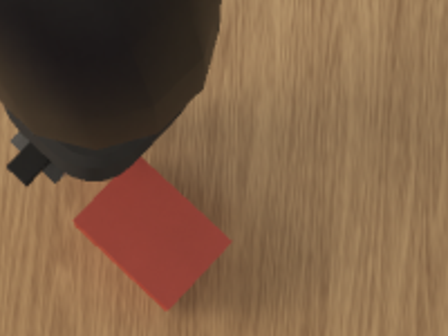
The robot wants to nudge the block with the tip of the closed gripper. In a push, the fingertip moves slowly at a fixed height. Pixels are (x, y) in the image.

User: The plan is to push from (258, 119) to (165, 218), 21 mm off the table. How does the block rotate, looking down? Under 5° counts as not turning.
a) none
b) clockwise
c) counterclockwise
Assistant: a
